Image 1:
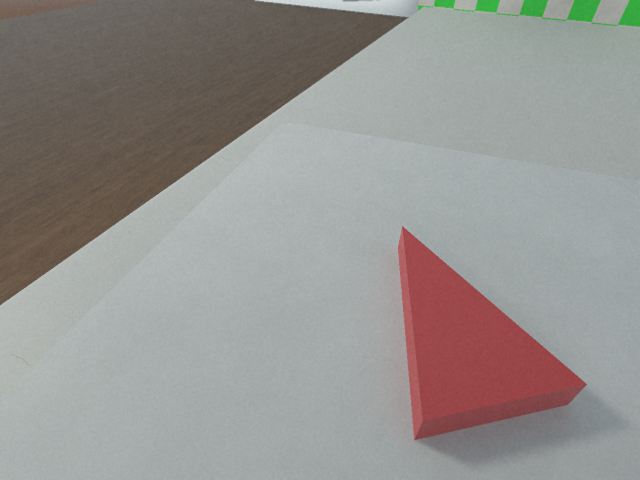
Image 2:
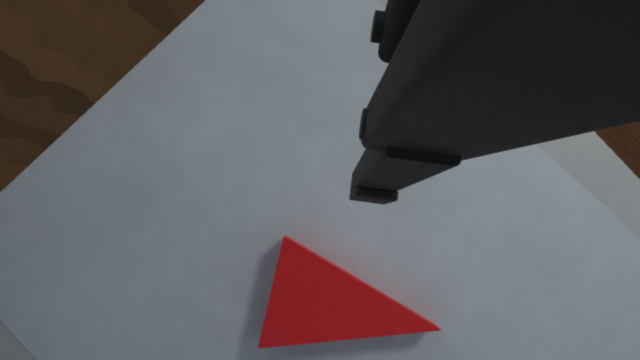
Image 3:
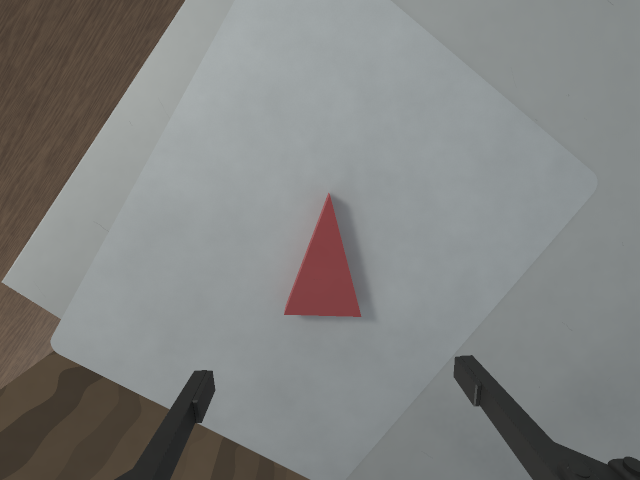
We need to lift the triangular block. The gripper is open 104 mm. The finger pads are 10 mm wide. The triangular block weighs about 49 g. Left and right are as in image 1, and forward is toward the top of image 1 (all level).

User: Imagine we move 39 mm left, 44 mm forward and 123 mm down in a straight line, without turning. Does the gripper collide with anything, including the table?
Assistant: No.
